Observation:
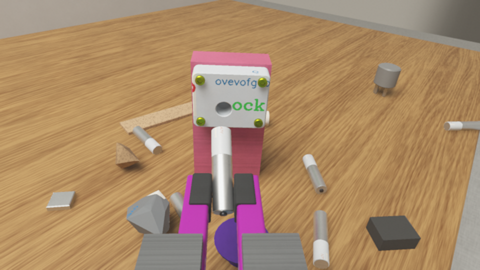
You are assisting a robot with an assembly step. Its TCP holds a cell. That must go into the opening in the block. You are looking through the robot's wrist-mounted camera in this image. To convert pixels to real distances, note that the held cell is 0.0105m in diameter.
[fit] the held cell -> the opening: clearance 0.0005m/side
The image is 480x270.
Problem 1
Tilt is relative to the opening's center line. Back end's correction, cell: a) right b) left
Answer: b
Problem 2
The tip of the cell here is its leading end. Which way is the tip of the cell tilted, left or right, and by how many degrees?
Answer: Left, 2 degrees
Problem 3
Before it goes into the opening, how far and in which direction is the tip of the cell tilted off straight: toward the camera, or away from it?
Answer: 30° toward the camera
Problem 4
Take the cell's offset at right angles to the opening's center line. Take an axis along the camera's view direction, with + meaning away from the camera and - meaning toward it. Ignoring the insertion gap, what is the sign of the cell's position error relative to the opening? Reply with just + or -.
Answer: -
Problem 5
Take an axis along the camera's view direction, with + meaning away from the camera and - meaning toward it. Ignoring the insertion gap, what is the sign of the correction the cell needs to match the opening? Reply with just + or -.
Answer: +
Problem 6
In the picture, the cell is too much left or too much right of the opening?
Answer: Too much left
